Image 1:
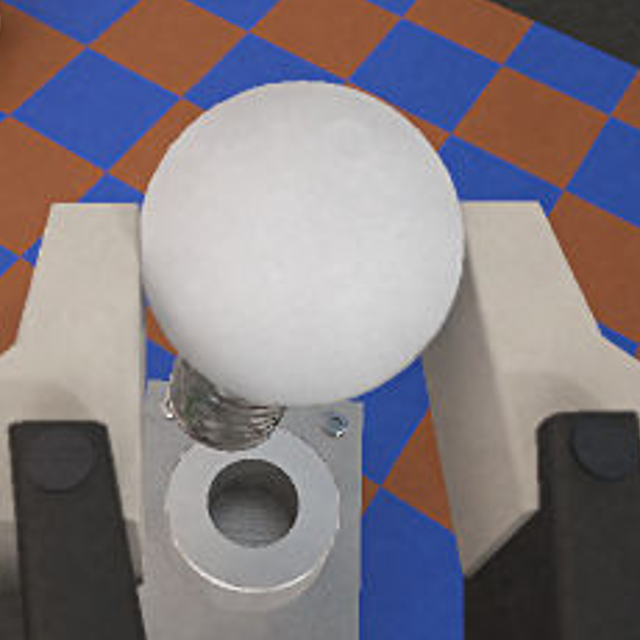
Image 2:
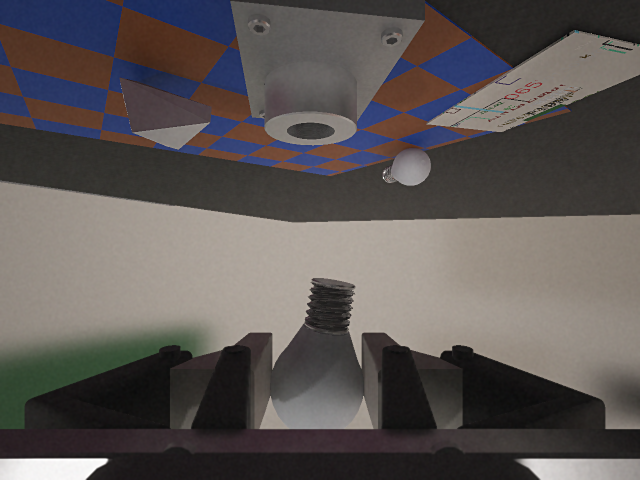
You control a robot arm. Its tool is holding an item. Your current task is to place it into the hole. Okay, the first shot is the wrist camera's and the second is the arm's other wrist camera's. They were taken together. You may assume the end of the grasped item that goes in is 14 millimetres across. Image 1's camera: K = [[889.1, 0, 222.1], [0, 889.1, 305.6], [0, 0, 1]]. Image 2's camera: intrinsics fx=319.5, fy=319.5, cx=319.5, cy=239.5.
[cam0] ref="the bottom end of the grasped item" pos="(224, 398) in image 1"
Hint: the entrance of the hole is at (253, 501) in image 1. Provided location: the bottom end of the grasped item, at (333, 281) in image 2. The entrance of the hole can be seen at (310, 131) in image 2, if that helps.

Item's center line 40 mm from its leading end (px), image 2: (312, 413)
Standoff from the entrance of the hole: 46.6 mm
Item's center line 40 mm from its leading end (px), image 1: (330, 178)
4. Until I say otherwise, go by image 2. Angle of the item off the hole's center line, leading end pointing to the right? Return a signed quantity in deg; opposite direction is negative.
9
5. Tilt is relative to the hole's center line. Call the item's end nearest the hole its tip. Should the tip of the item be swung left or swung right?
It should be swung left.
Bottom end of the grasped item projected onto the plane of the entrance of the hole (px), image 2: (333, 127)
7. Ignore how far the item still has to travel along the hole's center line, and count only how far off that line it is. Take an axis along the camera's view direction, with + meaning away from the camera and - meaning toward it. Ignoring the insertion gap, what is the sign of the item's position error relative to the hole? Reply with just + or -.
-
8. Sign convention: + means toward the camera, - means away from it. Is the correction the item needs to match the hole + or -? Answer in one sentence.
The correction is -.
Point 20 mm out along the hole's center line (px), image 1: (263, 454)
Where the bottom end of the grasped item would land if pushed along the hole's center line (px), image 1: (211, 525)
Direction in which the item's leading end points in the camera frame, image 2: [0.16, -0.99, 0.01]
